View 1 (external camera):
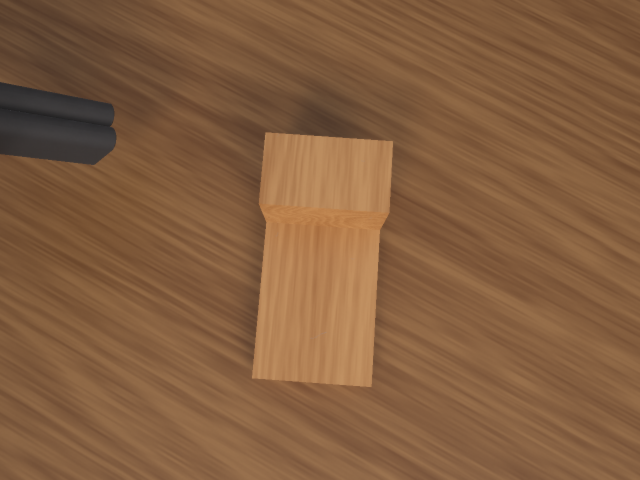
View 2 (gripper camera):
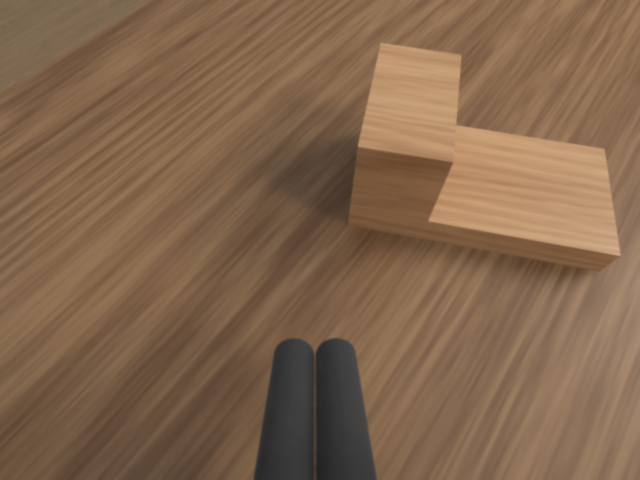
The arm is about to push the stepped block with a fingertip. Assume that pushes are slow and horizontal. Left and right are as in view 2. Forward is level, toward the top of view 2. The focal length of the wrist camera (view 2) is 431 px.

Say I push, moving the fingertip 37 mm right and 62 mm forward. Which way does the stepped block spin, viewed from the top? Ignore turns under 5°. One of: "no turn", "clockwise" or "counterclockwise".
no turn

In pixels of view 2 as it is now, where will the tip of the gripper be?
(439, 167)

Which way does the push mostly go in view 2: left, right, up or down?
up

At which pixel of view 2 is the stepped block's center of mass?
(447, 164)

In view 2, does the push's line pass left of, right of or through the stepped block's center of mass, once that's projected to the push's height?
Through it

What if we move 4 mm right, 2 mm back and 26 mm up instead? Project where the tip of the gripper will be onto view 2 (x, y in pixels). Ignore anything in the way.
(339, 362)

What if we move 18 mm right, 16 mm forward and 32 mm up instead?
(418, 256)
